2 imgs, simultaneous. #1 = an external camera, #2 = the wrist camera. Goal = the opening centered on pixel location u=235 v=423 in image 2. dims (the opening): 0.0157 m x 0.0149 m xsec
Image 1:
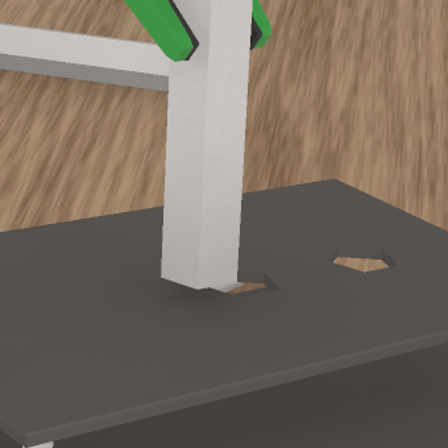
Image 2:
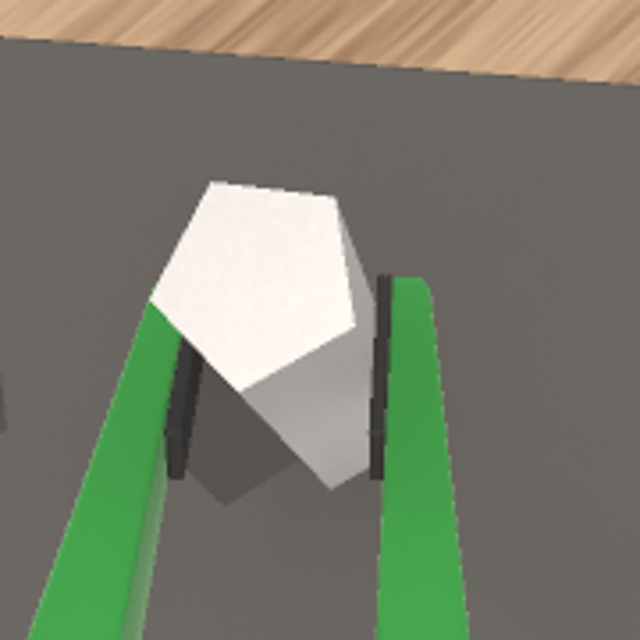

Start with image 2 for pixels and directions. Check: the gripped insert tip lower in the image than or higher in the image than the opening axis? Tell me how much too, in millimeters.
higher, 0.8 mm
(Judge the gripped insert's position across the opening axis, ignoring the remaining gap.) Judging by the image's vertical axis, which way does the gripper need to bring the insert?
Down
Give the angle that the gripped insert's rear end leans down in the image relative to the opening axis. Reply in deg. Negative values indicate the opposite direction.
+0.5
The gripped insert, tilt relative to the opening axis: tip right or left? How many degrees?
right, 0.1 deg
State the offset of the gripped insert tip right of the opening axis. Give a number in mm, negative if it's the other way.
+11.7
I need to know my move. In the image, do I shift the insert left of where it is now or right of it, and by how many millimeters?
Left of it, 11.7 mm
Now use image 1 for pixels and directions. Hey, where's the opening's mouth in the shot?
(241, 282)
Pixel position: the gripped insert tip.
(199, 275)
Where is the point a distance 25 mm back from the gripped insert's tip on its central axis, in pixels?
(205, 155)
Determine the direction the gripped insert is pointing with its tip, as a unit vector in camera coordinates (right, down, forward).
[-0.13, 0.92, 0.37]
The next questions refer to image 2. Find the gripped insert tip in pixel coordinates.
(342, 410)
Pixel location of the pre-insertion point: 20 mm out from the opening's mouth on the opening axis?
(208, 397)
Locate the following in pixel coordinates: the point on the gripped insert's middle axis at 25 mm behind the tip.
(320, 376)
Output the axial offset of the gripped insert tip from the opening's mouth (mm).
4.2 mm
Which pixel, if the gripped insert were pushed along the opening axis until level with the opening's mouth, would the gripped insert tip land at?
(345, 415)
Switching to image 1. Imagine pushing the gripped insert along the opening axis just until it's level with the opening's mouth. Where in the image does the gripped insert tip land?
(198, 295)
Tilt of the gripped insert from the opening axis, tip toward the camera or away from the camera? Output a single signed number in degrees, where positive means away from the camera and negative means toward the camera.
-0.4
